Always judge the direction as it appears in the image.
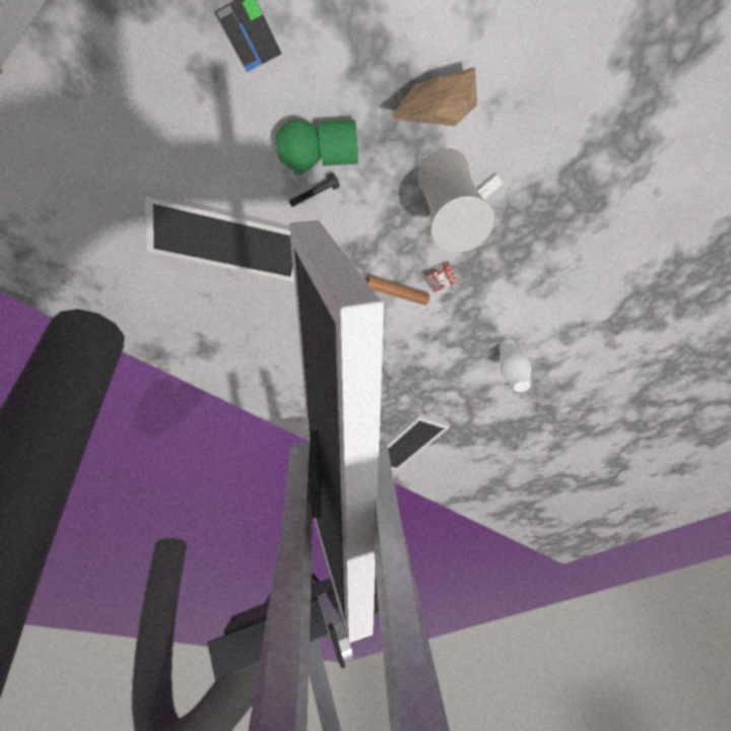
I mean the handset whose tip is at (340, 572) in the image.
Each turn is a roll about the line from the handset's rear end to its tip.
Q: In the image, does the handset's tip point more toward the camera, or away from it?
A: away
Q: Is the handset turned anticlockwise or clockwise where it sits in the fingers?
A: anticlockwise
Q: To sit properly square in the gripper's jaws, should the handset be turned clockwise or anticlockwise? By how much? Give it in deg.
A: clockwise, 14°
